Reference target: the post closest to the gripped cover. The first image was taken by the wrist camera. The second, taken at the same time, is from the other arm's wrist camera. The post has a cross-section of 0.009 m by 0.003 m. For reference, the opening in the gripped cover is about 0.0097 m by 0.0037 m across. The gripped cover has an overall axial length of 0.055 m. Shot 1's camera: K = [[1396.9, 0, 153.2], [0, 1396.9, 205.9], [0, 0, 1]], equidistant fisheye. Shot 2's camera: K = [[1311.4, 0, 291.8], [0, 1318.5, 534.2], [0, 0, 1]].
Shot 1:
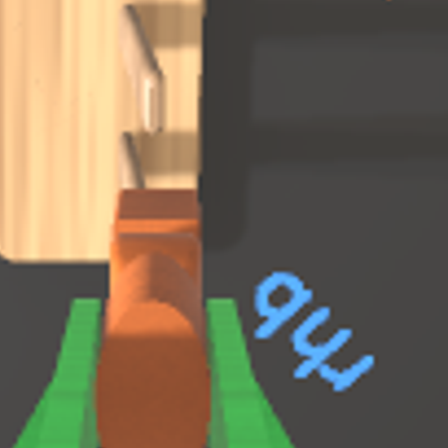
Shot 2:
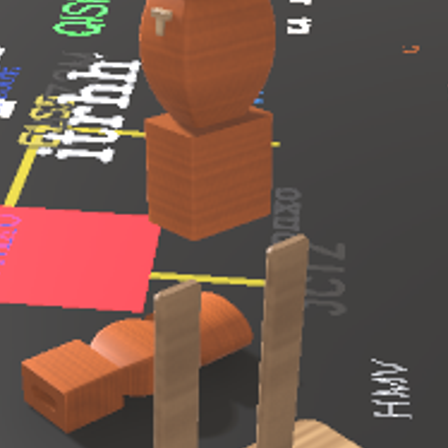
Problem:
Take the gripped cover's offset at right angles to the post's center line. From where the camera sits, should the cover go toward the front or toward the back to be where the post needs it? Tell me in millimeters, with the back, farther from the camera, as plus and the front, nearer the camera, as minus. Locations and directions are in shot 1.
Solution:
+7 mm

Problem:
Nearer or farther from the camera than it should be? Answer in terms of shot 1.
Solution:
nearer

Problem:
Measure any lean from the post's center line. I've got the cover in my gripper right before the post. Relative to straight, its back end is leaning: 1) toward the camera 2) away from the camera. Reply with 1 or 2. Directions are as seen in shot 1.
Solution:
1

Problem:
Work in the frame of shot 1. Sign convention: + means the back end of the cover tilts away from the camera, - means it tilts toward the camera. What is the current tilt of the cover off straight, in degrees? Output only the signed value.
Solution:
-3

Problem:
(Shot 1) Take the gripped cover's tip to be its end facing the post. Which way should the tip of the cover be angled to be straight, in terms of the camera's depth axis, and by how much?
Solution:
Toward the camera, 3°

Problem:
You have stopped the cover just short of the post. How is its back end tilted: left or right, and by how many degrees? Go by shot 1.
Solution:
Left, 5°

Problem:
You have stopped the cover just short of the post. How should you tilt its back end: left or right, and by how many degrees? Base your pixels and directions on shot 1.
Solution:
Right, 5°
